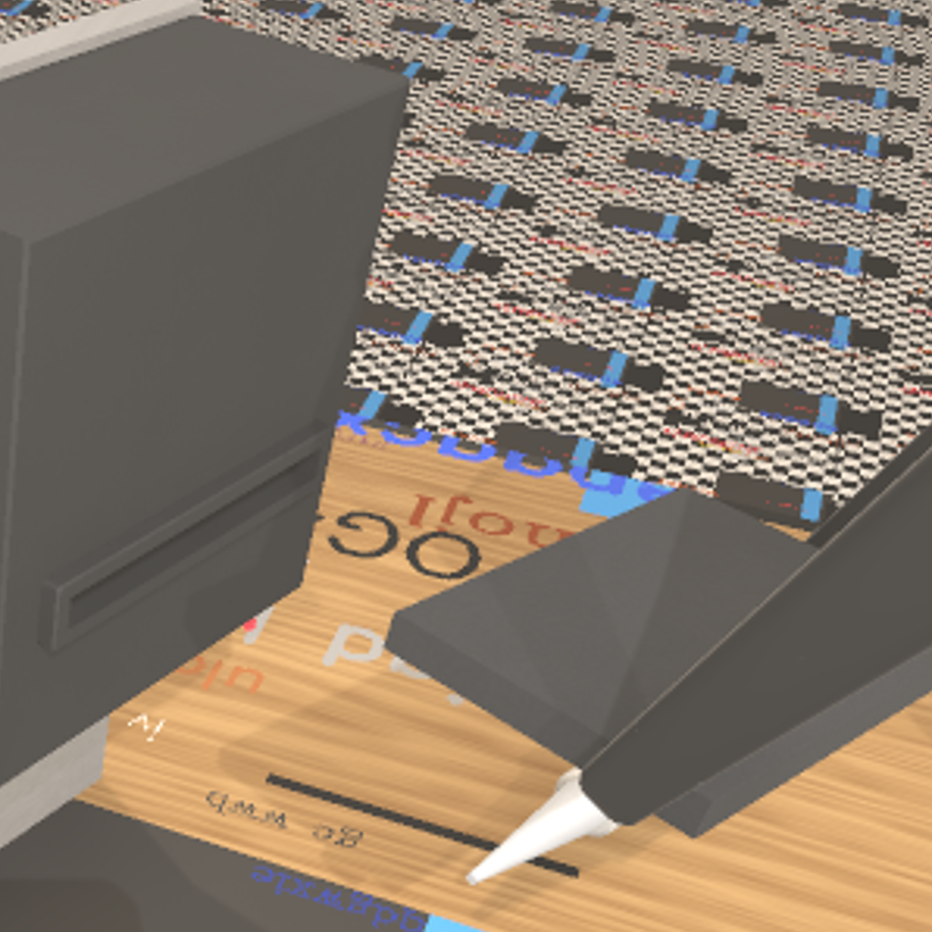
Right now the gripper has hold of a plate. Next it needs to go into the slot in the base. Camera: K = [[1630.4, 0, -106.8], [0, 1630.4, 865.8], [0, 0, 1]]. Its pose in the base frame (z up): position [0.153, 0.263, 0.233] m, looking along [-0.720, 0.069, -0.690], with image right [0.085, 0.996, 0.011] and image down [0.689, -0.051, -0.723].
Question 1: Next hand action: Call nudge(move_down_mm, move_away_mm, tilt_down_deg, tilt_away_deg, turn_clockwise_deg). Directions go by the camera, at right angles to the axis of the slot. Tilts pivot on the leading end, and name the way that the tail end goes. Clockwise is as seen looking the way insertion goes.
nudge(15.9, 10.1, -4, 7, -4)

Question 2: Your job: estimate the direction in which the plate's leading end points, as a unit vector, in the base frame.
[-0.85, -0.53, -0.01]

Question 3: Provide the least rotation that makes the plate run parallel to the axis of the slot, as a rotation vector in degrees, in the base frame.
[0, 0, 8]

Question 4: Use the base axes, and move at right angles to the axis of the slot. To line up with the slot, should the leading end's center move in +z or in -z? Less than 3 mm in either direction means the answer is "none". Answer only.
-z

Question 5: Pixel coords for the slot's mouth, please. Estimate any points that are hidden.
(202, 533)

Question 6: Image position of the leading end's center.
(542, 561)

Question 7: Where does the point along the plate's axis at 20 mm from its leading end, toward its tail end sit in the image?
(680, 634)

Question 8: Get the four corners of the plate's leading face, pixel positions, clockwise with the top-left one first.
(393, 611), (684, 484), (670, 518), (382, 647)

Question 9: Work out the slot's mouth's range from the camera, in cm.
25.7 cm

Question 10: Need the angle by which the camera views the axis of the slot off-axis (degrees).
63 degrees

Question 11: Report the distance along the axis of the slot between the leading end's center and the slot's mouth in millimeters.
50.9 mm

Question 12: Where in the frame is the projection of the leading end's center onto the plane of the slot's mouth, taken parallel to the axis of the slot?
(223, 418)

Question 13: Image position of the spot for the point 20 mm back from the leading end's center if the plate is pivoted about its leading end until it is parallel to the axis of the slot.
(691, 627)
